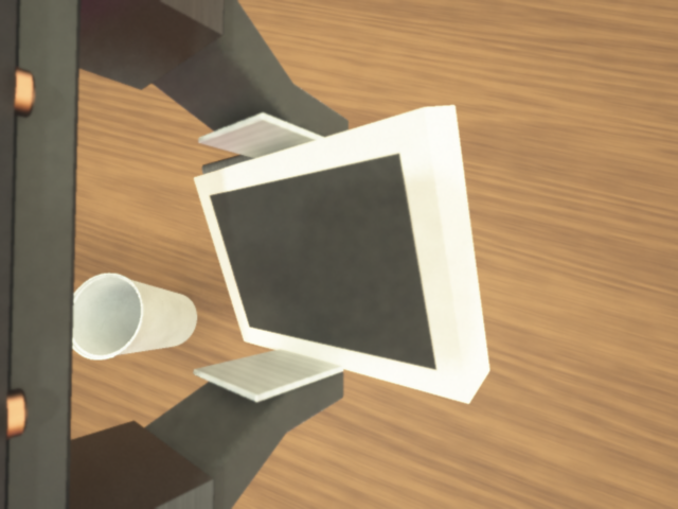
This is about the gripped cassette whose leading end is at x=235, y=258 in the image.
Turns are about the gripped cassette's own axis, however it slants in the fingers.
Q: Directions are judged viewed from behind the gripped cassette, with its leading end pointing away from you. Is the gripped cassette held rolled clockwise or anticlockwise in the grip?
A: Anticlockwise

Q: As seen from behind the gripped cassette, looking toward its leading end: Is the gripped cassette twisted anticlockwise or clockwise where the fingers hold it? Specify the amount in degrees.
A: 20° anticlockwise

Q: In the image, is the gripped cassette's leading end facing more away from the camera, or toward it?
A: Away

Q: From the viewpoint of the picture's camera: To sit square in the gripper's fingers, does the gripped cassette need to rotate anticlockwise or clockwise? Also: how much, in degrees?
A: 20° clockwise
